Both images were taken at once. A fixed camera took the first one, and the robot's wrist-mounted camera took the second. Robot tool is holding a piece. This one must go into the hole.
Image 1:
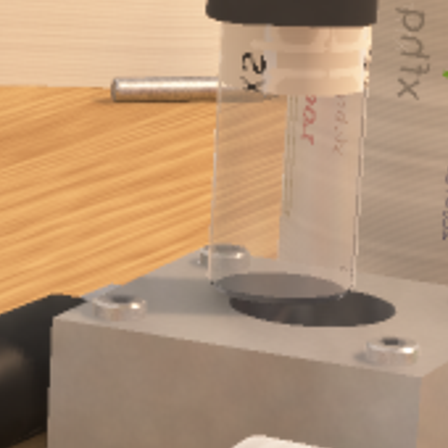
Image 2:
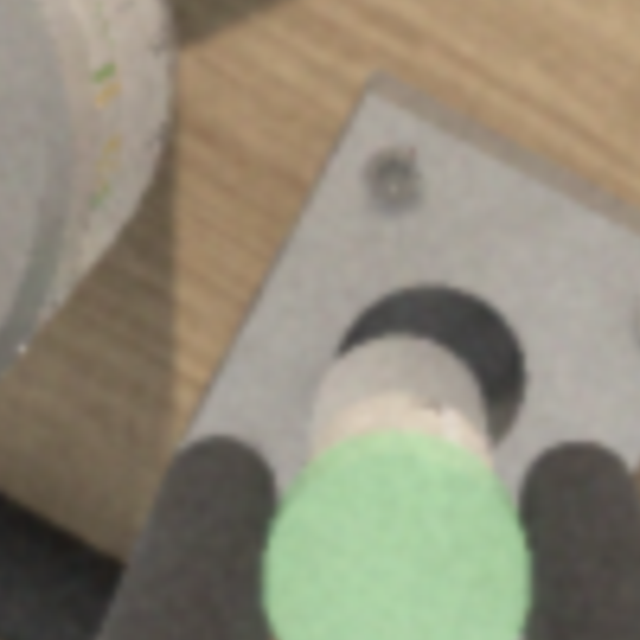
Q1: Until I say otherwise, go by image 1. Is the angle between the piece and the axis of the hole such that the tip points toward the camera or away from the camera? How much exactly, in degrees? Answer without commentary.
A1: 0 deg

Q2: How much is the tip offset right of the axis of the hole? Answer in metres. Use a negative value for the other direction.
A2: -0.0037

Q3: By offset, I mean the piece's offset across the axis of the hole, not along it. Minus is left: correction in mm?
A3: 3.7 mm

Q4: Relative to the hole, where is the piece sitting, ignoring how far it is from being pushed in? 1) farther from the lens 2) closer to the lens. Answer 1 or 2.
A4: 1

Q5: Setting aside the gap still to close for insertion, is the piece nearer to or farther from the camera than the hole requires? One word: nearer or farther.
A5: farther
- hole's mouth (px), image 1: (312, 306)
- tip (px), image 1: (280, 288)
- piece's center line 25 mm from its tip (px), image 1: (293, 66)
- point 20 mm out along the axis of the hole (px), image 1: (323, 128)
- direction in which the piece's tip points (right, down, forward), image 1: [-0.04, 0.94, 0.33]
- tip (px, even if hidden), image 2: (398, 417)
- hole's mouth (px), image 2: (429, 380)
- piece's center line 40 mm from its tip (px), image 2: (396, 549)
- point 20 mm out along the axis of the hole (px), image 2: (431, 435)
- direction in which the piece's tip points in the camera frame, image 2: [0.07, -0.30, 0.95]
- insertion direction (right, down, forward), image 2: [0.07, -0.30, 0.95]
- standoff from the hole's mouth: 0.0012 m
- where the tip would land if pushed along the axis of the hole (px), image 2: (398, 414)
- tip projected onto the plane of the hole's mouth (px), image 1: (279, 298)

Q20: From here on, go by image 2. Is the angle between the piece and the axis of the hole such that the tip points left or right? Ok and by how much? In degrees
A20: 0 deg
